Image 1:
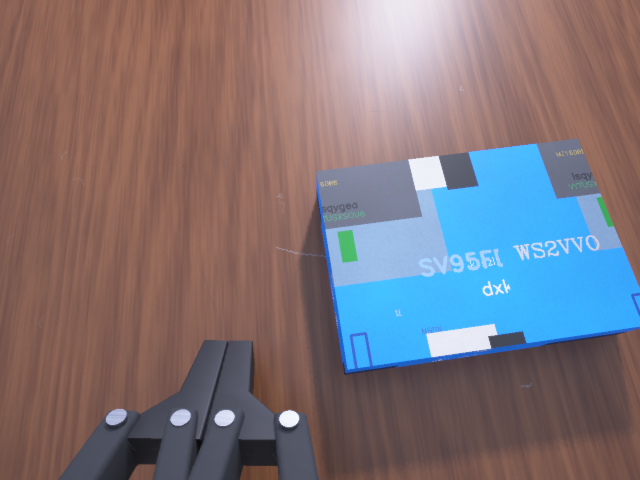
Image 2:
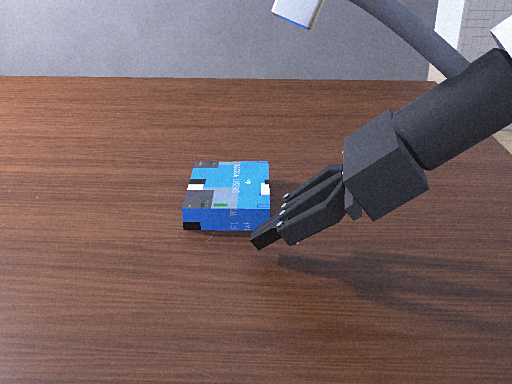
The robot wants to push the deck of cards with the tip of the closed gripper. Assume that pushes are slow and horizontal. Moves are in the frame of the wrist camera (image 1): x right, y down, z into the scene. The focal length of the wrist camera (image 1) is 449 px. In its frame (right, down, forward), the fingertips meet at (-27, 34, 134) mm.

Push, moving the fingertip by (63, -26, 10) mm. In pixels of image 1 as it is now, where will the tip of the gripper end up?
(431, 265)

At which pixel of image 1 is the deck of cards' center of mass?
(465, 252)

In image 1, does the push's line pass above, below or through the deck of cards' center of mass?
Through it

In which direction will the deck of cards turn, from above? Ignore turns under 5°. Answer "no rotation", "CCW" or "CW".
no rotation

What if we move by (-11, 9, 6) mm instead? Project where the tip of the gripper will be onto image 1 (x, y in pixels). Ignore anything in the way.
(199, 377)

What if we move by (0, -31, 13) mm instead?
(237, 249)

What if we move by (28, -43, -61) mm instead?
(329, 184)
